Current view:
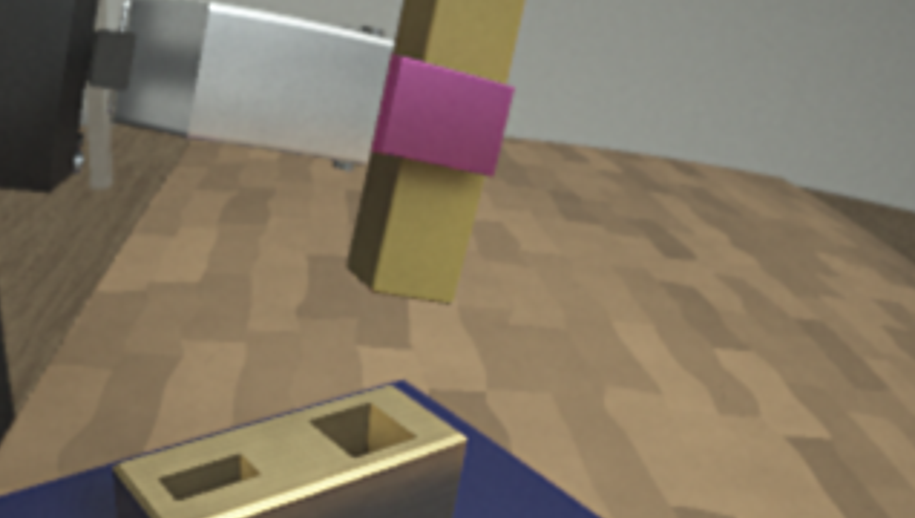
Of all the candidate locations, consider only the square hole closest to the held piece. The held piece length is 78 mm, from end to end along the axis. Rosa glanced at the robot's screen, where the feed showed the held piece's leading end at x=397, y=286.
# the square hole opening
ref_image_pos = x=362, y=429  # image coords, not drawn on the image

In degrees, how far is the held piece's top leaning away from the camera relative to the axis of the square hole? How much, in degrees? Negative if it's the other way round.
9
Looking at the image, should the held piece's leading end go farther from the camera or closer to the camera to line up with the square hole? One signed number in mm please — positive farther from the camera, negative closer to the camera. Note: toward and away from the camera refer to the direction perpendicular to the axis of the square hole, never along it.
3.2
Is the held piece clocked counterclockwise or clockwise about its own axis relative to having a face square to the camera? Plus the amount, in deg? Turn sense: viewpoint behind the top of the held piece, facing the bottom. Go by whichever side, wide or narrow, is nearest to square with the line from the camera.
counterclockwise, 23°
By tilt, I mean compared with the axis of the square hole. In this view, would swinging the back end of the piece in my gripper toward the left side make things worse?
No
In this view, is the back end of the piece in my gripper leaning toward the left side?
No
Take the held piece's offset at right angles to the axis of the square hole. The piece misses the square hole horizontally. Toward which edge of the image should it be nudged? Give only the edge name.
left
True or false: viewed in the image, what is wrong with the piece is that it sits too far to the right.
True
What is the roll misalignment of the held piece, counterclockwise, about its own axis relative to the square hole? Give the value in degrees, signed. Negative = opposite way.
-20
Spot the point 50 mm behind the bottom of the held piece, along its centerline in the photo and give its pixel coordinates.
x=443, y=86
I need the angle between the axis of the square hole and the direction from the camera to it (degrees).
59°
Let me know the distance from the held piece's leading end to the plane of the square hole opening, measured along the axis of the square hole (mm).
43.5 mm
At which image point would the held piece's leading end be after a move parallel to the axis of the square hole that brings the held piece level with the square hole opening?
x=382, y=437
